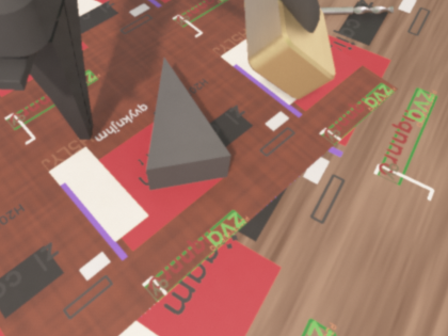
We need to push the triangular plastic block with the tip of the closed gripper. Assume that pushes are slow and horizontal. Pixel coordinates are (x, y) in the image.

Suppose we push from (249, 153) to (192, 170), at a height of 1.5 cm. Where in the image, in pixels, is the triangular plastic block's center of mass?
(179, 135)

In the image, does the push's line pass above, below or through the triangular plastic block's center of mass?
Below it

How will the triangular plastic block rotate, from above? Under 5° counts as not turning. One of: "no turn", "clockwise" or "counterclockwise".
clockwise
